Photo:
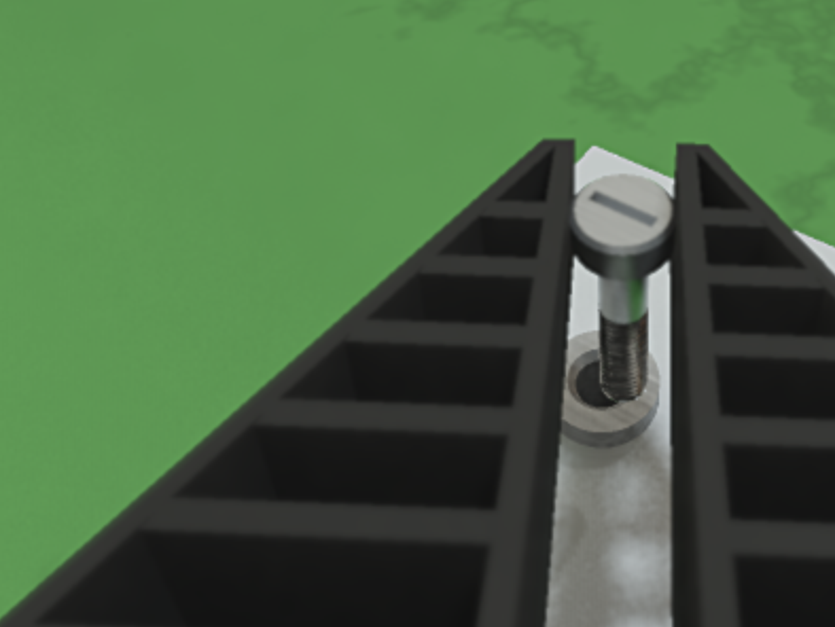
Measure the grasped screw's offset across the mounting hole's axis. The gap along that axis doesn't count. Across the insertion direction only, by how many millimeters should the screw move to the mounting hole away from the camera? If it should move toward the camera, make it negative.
+7 mm
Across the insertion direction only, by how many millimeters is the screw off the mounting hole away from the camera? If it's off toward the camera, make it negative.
-7 mm
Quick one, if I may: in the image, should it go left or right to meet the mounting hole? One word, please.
left
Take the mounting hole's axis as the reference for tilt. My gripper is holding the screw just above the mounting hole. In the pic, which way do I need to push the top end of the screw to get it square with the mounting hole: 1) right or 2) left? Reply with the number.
1
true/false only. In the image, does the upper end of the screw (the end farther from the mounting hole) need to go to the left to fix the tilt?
false
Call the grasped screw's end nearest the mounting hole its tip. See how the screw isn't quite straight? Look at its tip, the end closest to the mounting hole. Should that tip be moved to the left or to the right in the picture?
Left
